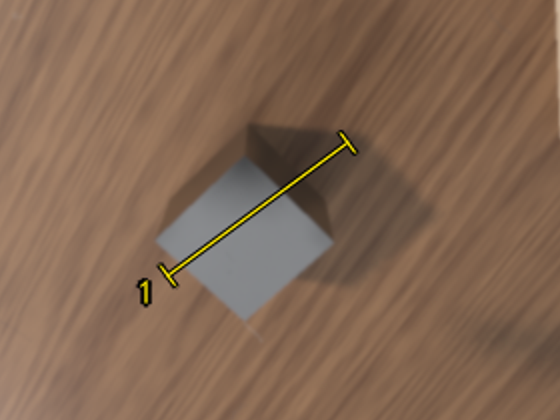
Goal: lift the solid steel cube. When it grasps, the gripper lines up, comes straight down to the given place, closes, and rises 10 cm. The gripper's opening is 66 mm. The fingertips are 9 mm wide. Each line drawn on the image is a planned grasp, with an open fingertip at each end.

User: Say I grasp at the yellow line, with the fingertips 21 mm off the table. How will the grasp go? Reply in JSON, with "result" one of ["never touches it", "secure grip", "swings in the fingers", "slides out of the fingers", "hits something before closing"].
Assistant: {"result": "secure grip"}
